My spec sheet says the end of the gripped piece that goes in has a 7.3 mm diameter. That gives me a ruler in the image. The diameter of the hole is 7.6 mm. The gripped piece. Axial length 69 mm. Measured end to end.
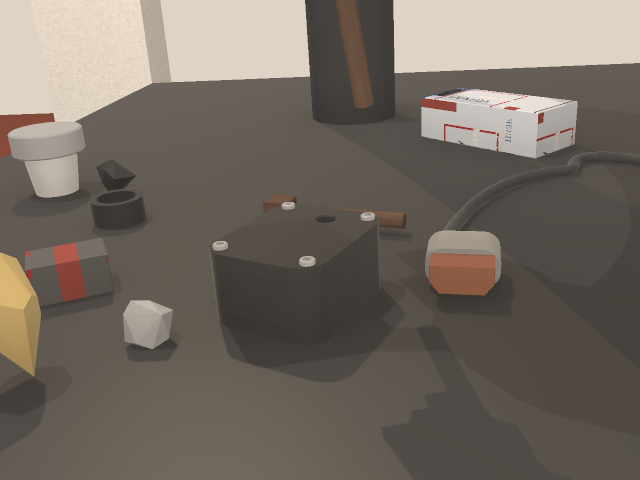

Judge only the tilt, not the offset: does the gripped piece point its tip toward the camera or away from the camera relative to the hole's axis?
away
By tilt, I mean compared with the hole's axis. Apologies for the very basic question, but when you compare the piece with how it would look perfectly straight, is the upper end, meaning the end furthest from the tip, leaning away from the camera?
No
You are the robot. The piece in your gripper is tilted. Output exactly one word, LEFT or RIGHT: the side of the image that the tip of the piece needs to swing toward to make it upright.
LEFT
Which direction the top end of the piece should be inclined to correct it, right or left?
It should be inclined to the right.
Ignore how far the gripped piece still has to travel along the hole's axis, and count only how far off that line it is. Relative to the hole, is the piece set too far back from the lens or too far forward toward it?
Too far back from the lens, 14.9 mm.
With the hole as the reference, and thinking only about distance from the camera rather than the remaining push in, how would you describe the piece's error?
Further from the camera than the target
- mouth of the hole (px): [325, 218]
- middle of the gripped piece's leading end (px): [364, 104]
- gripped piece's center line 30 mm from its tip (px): [350, 24]
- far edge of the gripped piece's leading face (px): [363, 101]
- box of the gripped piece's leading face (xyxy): [354, 101, 373, 108]
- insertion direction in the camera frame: [0.06, 0.93, 0.37]
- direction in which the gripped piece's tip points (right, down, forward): [0.20, 0.85, 0.48]
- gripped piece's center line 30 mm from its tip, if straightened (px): [361, 21]
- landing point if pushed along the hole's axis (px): [367, 203]
